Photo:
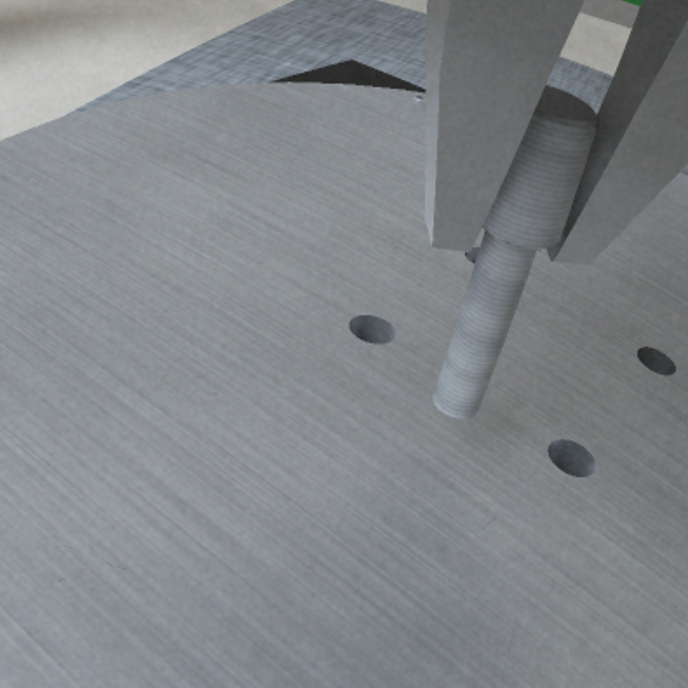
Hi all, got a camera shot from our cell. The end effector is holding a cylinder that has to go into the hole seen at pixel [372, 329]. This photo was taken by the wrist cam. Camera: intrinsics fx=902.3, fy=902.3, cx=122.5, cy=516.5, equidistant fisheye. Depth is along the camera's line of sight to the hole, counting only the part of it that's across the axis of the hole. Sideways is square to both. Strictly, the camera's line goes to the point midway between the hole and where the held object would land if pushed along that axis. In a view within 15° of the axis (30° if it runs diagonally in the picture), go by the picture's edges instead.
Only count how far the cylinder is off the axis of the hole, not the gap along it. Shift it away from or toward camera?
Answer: Away
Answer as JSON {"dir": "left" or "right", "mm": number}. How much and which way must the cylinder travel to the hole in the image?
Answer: {"dir": "left", "mm": 14.0}
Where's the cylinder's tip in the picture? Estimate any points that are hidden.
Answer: [455, 402]
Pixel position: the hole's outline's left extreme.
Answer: [349, 322]
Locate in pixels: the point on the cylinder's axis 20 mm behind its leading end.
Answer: [500, 272]
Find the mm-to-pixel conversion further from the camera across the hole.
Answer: 3.7
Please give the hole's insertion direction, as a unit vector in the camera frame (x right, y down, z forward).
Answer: [-0.02, 0.66, 0.75]
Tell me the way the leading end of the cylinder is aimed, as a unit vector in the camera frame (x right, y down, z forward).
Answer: [-0.02, 0.65, 0.76]
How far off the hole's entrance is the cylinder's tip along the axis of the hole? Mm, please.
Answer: 8.2 mm
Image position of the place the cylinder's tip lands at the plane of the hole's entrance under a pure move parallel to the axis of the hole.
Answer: [439, 448]
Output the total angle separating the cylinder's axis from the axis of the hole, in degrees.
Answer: 1°
